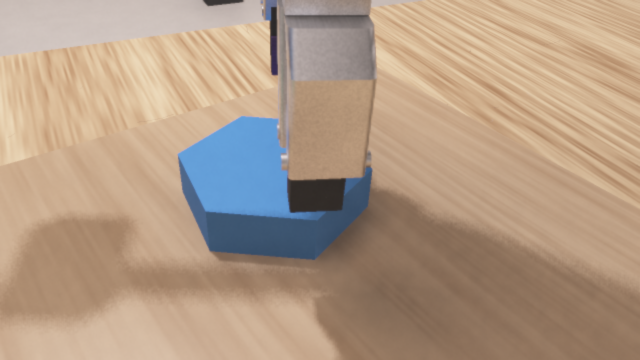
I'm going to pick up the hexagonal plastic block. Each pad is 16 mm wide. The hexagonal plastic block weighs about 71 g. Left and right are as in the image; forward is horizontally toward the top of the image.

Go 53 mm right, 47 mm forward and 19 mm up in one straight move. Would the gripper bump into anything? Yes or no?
No
